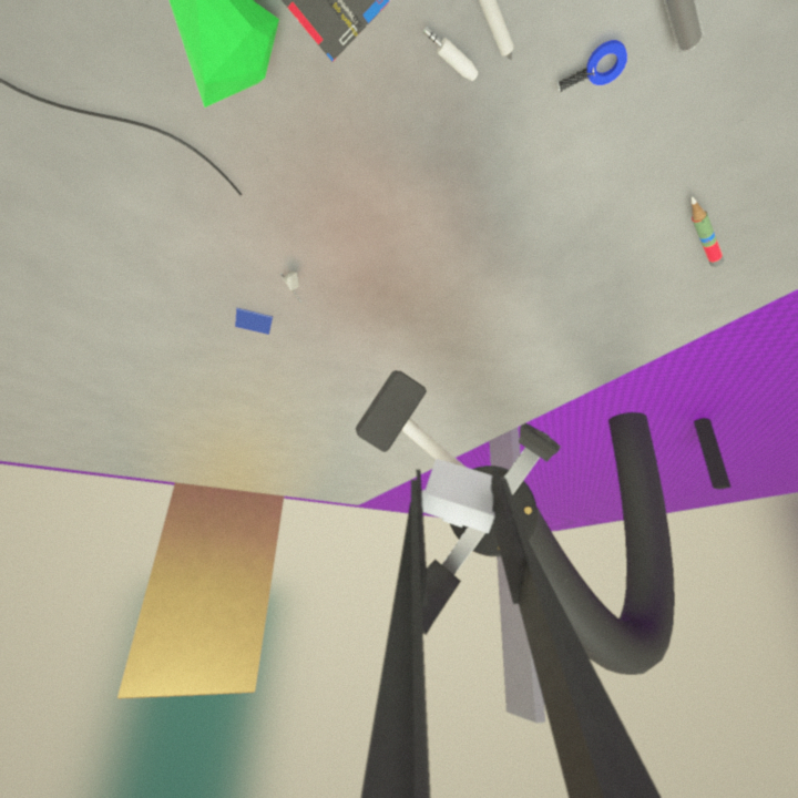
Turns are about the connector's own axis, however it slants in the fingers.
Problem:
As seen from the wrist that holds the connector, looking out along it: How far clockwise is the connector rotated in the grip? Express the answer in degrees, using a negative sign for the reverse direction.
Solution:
15
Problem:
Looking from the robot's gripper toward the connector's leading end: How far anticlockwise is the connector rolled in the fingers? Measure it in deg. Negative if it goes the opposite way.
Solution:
-15
